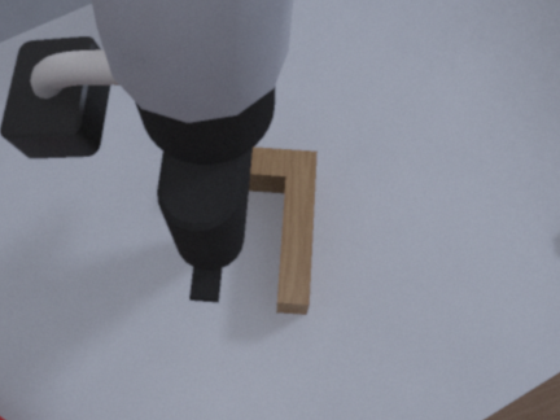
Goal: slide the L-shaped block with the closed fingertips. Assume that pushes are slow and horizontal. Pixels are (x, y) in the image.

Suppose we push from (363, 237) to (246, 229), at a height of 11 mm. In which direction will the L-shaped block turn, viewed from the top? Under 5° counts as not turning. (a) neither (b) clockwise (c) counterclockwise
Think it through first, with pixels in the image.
In the image, it goes mostly left.
The center of mass is at (279, 209).
The push's line passes below the center of mass.
Pushing left, below the center of mass, turns it clockwise.
Answer: b
